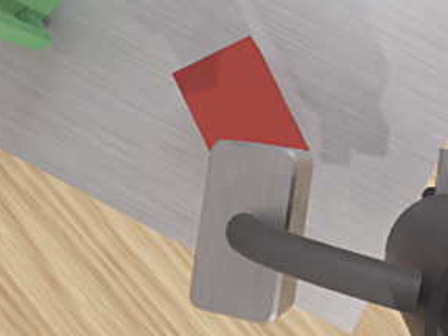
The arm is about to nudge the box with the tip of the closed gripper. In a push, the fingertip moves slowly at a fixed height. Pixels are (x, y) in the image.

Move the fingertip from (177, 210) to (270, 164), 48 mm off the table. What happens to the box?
It slides, and turns counterclockwise by about 40° (seen from above).

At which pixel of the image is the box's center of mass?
(245, 114)

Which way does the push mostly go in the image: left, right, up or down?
right
